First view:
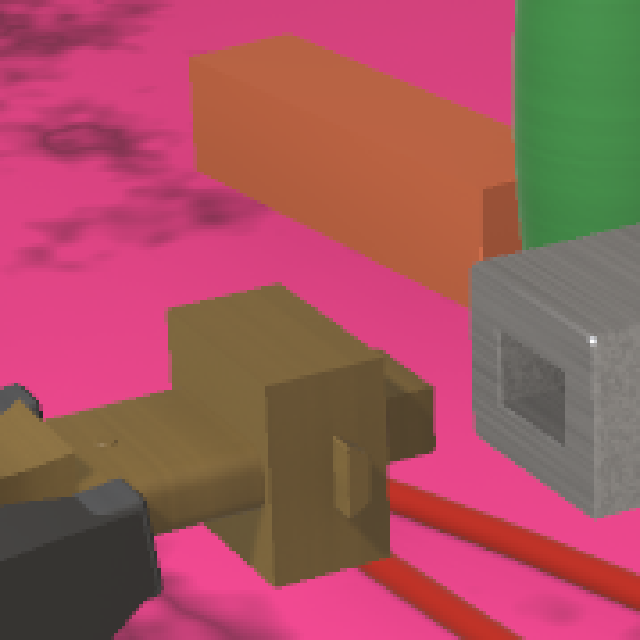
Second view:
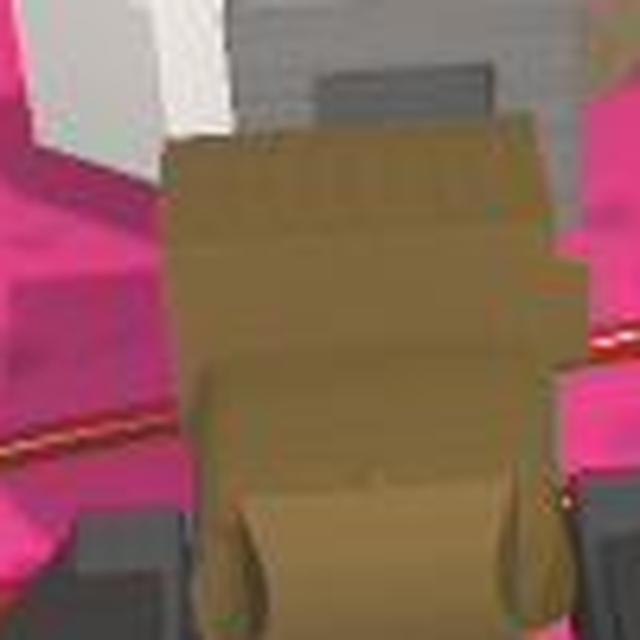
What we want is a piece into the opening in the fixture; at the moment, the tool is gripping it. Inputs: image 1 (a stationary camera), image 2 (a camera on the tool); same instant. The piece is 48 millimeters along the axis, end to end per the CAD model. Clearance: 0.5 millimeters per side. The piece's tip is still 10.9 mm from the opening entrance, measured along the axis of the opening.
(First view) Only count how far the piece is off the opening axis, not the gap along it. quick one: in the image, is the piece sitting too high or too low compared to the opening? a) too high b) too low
a
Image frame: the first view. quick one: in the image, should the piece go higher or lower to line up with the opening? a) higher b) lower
b
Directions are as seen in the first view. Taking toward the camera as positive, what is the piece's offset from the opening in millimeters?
-3 mm
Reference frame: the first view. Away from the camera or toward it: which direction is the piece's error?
Away from the camera.
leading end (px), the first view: [408, 398]
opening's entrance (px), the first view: [530, 389]
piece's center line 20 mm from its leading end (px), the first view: [216, 447]
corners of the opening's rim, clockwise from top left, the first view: [497, 331], [562, 373], [563, 448], [499, 404]
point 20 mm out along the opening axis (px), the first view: [341, 437]
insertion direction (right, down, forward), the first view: [0.90, -0.19, 0.38]
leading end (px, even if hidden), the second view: [353, 209]
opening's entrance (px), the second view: [406, 124]
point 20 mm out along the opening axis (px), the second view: [427, 286]
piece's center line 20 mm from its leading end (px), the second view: [368, 396]
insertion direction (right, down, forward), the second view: [-0.05, -0.60, 0.80]
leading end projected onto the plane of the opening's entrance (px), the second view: [347, 126]
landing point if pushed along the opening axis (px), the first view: [508, 373]
